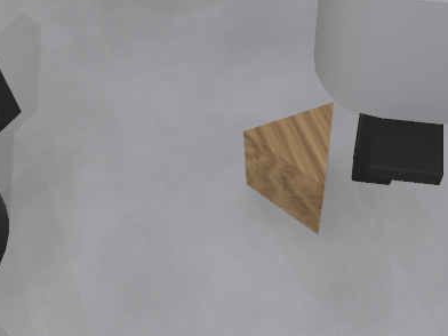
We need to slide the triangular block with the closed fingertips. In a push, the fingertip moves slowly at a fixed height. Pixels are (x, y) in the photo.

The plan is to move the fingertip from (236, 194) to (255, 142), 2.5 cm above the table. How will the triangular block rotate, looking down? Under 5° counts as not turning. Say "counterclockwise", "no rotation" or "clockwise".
clockwise
